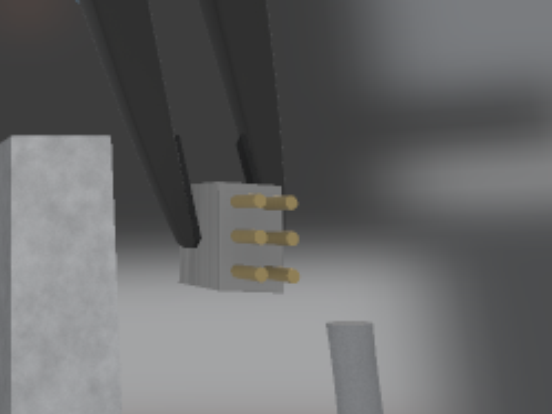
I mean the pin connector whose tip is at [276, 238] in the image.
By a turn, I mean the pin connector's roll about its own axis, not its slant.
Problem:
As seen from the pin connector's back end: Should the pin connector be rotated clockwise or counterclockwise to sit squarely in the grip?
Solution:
clockwise
